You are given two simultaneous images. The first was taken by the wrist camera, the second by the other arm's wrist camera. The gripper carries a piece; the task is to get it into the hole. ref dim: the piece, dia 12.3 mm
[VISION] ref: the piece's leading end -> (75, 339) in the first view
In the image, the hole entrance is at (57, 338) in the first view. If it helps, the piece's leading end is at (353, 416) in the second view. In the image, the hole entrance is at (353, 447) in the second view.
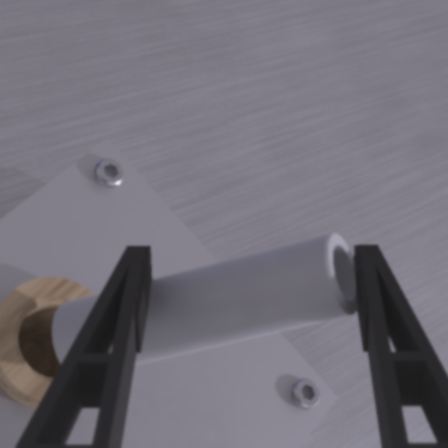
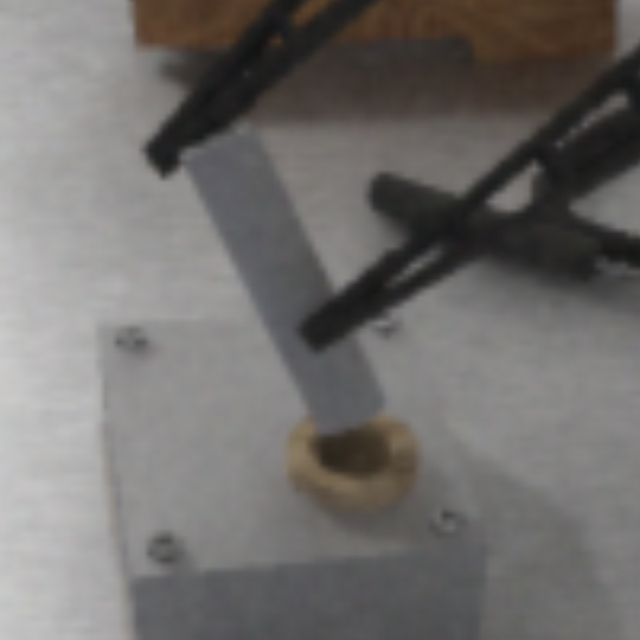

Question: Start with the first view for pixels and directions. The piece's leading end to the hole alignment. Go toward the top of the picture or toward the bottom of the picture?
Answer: up
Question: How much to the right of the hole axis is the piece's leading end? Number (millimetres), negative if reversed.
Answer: +1.4
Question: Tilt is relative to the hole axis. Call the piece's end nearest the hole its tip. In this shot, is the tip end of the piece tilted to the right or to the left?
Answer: It's tilted to the left.
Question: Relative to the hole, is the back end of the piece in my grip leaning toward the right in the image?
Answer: Yes
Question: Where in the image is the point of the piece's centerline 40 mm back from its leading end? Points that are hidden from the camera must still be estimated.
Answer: (300, 283)
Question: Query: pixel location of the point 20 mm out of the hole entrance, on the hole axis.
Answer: (104, 297)
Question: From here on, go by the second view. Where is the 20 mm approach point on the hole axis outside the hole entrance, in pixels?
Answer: (356, 344)
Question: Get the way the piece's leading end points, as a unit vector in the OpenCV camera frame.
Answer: [0.38, 0.83, 0.42]
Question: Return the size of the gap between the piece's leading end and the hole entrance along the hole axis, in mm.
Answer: 4.8 mm
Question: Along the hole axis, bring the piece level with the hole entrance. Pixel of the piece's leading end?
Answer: (352, 440)
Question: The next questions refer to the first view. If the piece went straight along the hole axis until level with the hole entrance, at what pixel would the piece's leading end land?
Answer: (64, 348)
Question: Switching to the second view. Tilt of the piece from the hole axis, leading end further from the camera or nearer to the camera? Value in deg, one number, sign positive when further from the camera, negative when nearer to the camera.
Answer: -21
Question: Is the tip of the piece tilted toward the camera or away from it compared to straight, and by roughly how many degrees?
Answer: Toward the camera, 21°
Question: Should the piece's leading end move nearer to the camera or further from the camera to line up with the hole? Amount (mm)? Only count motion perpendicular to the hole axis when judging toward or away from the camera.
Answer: nearer, 2.0 mm
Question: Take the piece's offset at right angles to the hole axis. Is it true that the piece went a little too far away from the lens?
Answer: Yes
